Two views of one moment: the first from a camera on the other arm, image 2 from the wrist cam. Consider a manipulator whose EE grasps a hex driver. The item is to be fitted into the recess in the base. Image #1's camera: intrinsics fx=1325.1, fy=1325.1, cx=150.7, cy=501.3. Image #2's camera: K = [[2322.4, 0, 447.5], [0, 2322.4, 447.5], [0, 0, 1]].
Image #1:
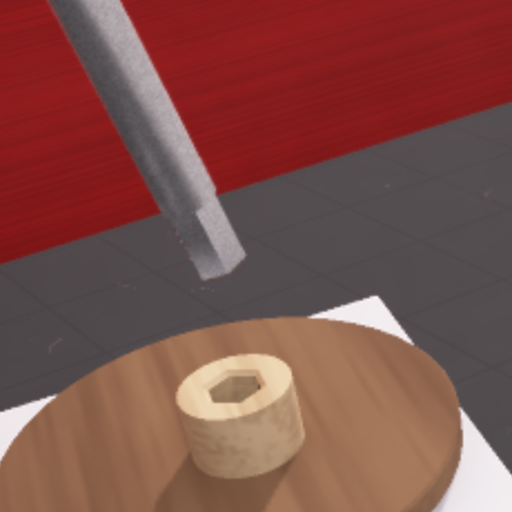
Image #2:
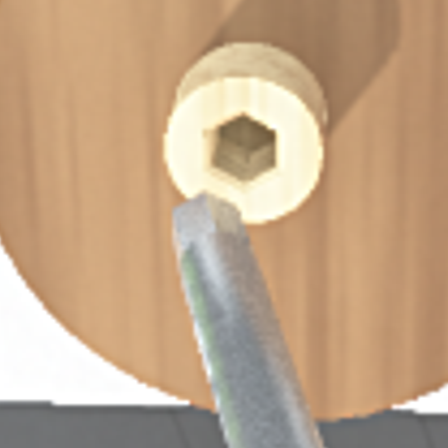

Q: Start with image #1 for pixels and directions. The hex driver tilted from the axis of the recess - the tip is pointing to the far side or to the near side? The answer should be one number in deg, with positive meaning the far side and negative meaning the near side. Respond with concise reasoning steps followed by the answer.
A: If it were straight, the hex driver would be seen about 64° from end-on
It's seen about 64° from end-on
Its back end leans 64 - 64 = 0°
Answer: 0
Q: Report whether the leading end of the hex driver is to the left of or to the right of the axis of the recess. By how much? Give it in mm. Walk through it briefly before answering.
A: Tip at (222,265), recess at (233,385)
Gap along the axis ≈ 18.0 mm
Pushed straight in, it lands at (250,380)
Its miss has a component of 17.4 px right
Scale that way ≈ 7.28 px/mm
Offset = 17.4 / 7.28 = 2.4 mm
Answer: Right, 2.4 mm
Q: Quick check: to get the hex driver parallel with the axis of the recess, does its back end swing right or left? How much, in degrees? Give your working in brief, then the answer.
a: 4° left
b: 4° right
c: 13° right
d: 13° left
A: Tip at (222,265)
30 mm back along its center line: (115,61)
If it were straight, that would be at (167,38)
The difference has a component of 56.3 px left
At about 8.53 px/mm, that's 56.3 / 8.53 = 6.6 mm
Its back end leans asin(6.6 / 30) = 13° that way, so its tip points right
Answer: c
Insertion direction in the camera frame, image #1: [0.24, 0.79, 0.57]
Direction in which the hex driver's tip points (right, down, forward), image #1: [0.45, 0.70, 0.55]
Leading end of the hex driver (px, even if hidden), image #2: (204,222)
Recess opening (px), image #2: (243,151)
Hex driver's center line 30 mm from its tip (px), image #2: (250,369)
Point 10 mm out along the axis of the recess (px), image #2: (236,190)
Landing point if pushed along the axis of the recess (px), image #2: (220,150)
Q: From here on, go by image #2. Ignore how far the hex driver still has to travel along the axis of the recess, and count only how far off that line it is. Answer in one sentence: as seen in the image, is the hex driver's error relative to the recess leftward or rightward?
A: Its error is leftward.
